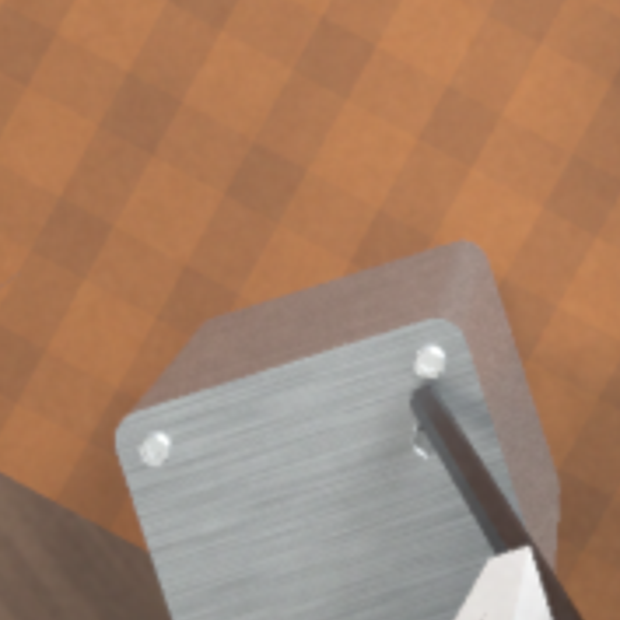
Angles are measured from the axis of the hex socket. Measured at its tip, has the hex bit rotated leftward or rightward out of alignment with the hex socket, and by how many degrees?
Leftward, 24.3°
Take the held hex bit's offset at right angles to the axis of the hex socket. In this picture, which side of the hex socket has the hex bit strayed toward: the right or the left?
It has strayed toward the left.
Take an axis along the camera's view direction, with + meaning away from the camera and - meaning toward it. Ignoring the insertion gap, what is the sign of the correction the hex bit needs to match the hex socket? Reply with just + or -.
+
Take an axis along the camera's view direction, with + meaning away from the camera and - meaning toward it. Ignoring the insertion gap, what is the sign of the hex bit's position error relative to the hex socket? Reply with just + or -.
-
